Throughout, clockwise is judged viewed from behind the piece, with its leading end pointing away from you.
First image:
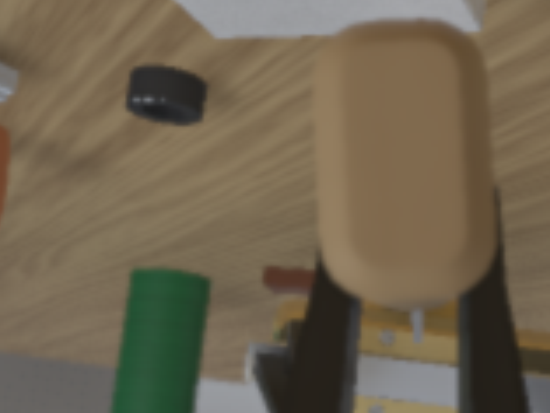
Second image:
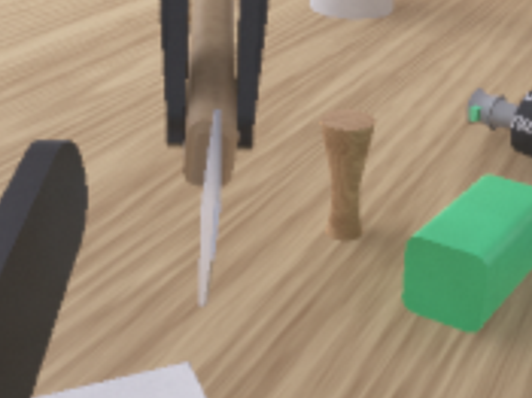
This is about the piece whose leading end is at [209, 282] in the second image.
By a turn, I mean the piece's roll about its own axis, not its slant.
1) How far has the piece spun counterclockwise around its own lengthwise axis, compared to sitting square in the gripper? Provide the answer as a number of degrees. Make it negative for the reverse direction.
4.9

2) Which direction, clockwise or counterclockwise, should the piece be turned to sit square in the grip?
Clockwise
